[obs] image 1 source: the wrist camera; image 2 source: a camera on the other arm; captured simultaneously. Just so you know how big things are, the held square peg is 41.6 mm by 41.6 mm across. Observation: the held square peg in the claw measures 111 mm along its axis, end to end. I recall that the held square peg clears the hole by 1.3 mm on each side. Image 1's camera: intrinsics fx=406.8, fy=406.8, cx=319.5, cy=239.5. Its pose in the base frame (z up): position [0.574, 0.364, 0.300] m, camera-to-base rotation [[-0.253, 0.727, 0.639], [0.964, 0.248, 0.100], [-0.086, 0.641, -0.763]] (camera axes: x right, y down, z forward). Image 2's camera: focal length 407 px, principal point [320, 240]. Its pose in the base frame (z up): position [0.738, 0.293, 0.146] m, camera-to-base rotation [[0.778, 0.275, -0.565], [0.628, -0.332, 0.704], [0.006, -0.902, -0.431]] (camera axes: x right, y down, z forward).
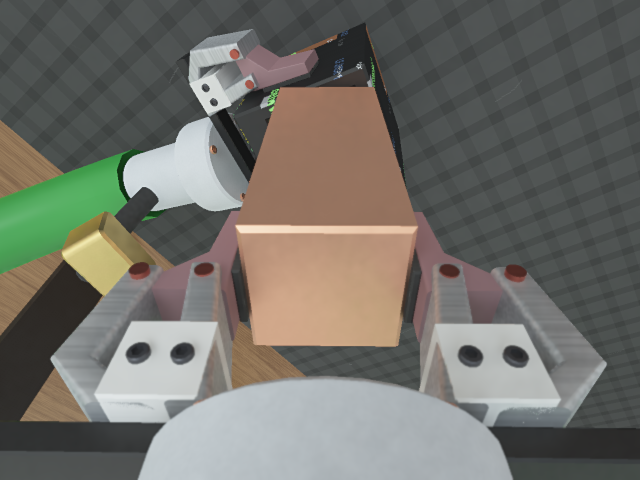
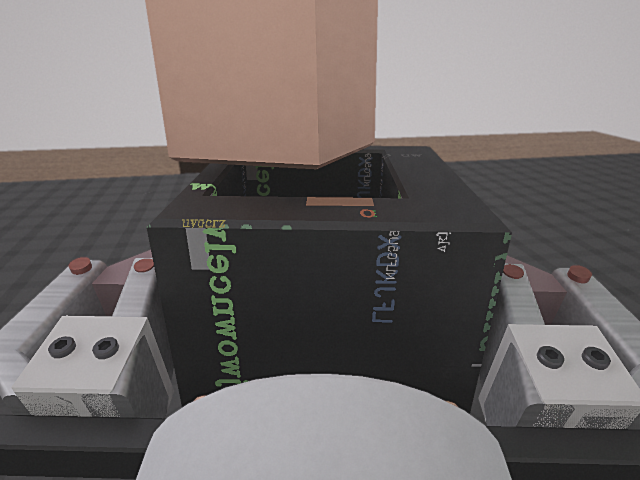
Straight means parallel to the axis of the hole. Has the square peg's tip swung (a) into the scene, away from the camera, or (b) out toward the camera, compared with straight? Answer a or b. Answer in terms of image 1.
a
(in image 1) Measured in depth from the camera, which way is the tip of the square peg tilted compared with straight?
Away from the camera
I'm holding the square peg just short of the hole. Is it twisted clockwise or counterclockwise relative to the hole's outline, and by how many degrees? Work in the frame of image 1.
Clockwise, 22.4 degrees.
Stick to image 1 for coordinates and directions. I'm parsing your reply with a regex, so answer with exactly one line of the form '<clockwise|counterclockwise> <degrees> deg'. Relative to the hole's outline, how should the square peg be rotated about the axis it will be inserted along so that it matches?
counterclockwise 22.4 deg
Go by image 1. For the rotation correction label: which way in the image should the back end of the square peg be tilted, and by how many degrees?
Left, 3.7°
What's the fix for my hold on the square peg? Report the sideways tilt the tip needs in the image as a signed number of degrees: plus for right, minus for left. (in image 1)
3.7°
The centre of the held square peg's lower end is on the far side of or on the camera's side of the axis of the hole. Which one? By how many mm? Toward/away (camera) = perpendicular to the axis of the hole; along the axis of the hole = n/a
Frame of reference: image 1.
8.8 mm to the camera's side
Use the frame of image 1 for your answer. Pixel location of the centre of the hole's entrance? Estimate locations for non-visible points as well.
[326, 145]
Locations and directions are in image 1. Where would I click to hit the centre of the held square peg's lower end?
[326, 131]
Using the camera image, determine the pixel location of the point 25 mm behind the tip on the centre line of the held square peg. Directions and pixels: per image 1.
[326, 153]
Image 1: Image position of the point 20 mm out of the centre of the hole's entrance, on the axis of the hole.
[323, 165]
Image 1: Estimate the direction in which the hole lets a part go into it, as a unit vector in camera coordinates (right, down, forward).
[0.09, -0.64, 0.76]
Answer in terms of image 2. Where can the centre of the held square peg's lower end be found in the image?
[281, 153]
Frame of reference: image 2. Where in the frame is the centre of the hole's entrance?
[309, 168]
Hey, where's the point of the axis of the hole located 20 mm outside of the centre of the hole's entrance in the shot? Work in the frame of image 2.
[309, 90]
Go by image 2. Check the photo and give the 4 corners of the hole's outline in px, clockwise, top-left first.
[244, 148], [381, 150], [404, 196], [207, 194]
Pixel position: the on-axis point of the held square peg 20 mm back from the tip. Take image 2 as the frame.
[276, 75]
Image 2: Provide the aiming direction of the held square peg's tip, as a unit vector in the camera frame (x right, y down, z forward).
[0.02, 0.94, 0.35]
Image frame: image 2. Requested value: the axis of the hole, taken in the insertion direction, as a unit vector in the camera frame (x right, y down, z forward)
[-0.01, 0.90, 0.44]
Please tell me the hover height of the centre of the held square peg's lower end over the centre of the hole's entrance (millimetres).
3.2
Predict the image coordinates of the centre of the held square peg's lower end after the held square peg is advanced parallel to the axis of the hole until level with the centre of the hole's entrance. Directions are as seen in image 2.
[281, 164]
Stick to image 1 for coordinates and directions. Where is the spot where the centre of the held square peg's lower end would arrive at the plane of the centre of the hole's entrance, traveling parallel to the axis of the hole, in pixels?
[327, 128]
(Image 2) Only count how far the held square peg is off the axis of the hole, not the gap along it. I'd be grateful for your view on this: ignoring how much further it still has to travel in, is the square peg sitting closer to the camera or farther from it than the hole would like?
farther
